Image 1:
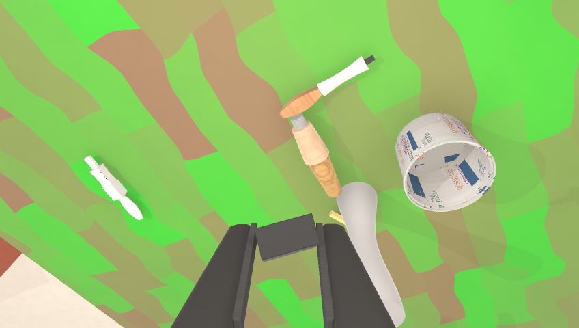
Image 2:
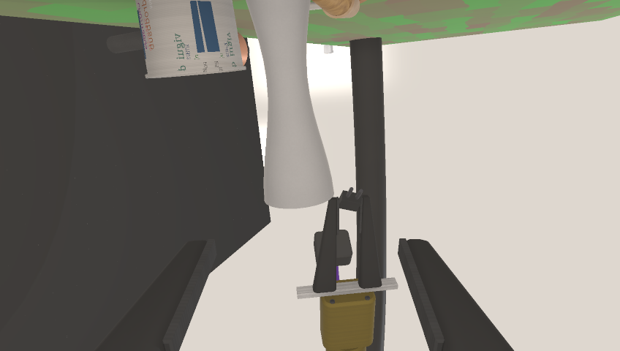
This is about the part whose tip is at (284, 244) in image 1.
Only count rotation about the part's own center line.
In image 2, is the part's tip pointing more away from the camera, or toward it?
Toward
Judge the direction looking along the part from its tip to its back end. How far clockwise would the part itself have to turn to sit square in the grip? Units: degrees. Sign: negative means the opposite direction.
-15.2
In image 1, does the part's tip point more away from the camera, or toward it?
Away
